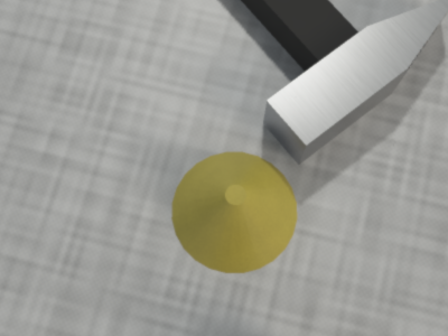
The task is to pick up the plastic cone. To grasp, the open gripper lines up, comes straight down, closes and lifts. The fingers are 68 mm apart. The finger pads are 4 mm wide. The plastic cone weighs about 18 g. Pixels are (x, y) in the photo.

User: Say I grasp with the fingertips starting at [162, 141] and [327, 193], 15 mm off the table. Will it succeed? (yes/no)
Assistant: no
